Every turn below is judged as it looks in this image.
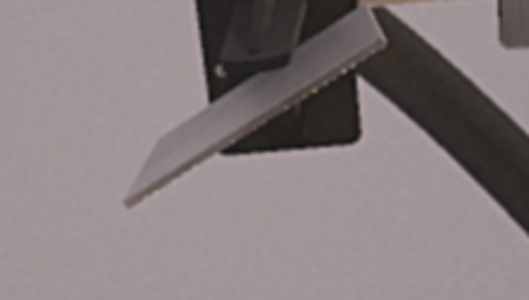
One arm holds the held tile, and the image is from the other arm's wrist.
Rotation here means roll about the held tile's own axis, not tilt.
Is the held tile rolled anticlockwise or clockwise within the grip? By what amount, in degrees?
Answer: anticlockwise, 28 degrees
